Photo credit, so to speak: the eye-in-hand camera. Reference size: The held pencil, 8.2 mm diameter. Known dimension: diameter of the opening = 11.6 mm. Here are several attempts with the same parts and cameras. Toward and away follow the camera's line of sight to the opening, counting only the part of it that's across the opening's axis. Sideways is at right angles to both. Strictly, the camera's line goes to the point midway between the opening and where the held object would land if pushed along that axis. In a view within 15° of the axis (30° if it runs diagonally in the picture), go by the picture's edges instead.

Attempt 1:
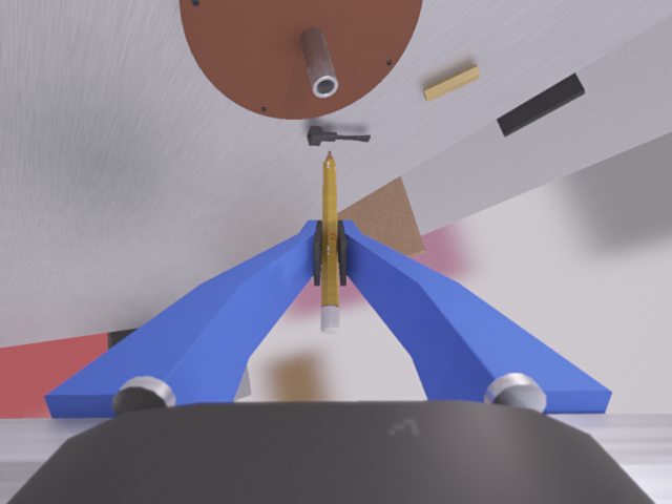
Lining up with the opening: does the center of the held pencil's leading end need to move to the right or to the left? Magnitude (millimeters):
right, 8 mm
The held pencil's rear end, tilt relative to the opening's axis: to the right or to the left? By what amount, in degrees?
left, 10 degrees
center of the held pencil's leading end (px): (329, 151)
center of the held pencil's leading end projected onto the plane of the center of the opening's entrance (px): (313, 89)
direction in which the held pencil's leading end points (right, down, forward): [-0.01, -0.86, 0.50]

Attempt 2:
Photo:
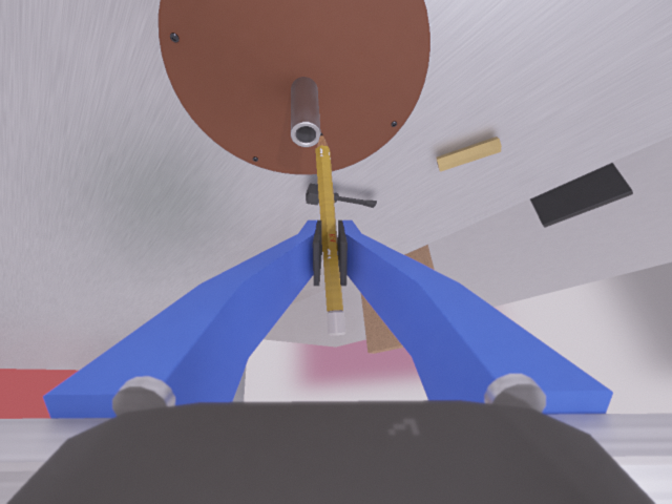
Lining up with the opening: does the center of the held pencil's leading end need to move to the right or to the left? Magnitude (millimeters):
left, 9 mm
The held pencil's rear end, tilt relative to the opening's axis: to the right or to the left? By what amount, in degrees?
right, 1 degree
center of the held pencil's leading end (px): (321, 133)
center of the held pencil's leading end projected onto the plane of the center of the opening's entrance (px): (321, 132)
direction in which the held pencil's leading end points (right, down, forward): [-0.08, -0.96, 0.29]

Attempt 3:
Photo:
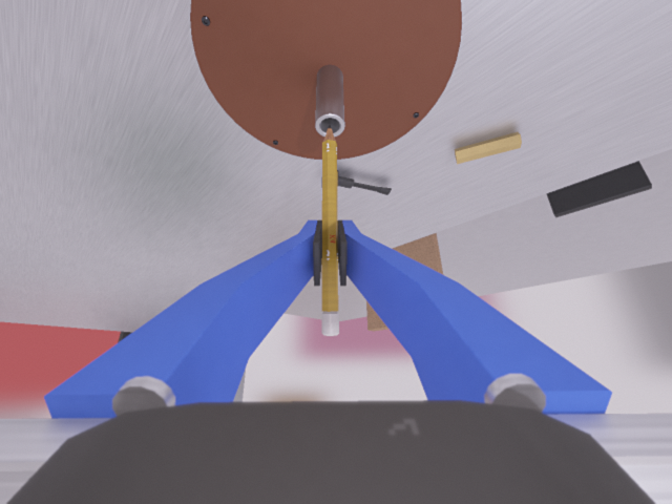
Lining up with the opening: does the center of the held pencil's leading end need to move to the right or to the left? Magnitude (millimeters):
0 mm
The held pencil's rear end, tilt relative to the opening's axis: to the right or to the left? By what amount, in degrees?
0 degrees
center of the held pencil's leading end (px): (329, 125)
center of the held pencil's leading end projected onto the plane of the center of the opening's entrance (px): (329, 114)
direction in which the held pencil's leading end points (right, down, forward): [0.00, -0.98, 0.18]

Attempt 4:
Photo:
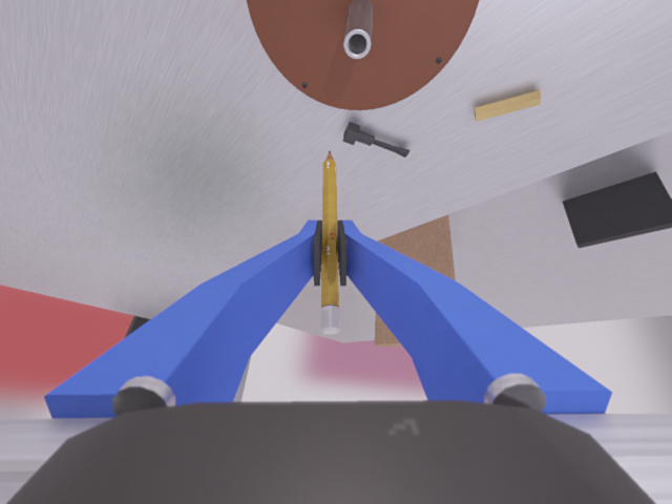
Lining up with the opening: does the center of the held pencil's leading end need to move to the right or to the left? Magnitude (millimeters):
right, 8 mm
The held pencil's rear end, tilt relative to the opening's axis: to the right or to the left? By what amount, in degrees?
right, 6 degrees
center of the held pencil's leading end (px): (329, 151)
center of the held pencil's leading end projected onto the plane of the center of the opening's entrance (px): (339, 86)
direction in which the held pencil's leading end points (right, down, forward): [-0.01, -0.86, 0.50]

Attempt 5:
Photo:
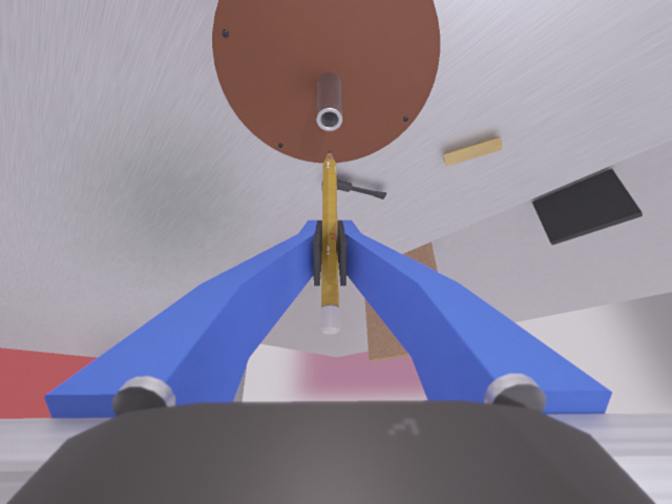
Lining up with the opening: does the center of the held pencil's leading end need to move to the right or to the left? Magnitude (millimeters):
0 mm
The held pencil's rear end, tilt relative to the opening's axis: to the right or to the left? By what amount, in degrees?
0 degrees
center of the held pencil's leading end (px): (329, 151)
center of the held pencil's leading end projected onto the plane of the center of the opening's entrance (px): (329, 120)
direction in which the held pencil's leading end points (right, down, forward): [-0.01, -0.86, 0.50]

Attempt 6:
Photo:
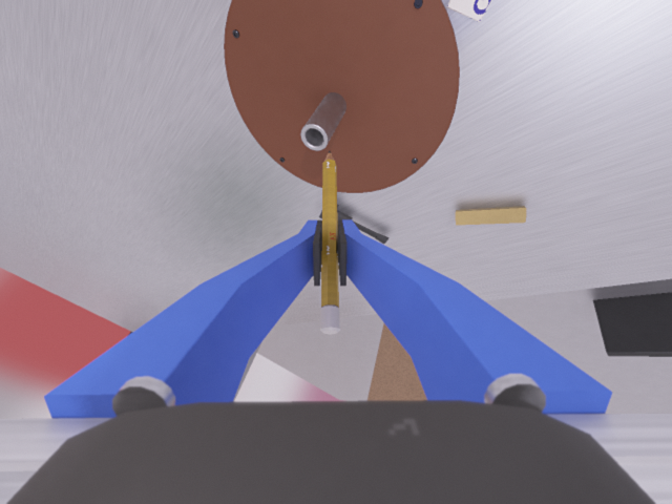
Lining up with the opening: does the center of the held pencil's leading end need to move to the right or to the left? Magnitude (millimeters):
left, 12 mm
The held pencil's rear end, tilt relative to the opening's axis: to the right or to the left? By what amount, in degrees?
right, 19 degrees
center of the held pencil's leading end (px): (329, 151)
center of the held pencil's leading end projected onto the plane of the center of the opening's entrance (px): (329, 151)
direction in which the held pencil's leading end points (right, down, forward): [-0.01, -0.86, 0.50]

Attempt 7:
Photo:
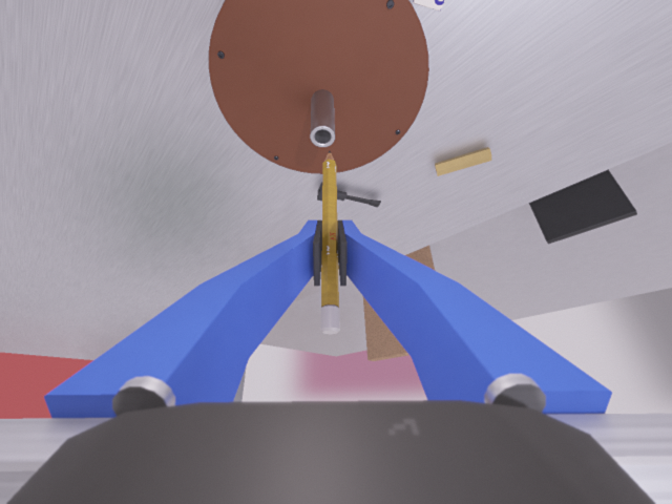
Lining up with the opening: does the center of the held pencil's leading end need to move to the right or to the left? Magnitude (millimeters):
left, 4 mm
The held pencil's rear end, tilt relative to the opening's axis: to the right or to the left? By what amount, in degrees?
left, 1 degree
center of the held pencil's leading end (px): (329, 151)
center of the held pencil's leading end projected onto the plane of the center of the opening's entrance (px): (329, 124)
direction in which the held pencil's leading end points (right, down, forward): [-0.01, -0.86, 0.50]

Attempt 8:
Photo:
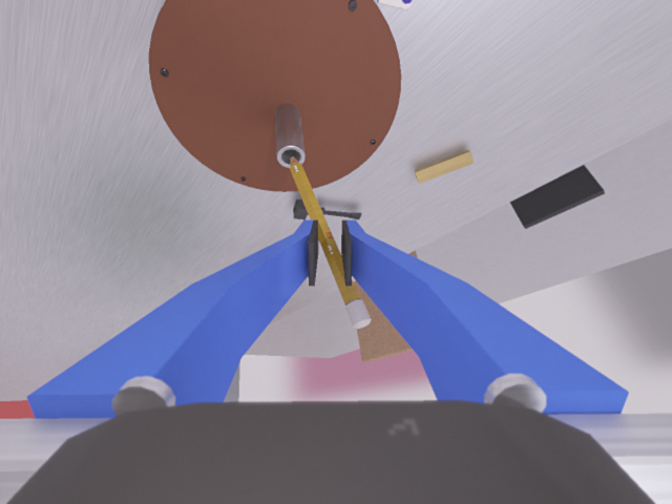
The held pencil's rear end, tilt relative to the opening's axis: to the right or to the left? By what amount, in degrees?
right, 13 degrees
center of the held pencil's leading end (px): (291, 155)
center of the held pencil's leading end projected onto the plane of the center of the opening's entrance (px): (291, 155)
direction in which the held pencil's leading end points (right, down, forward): [-0.35, -0.81, 0.47]
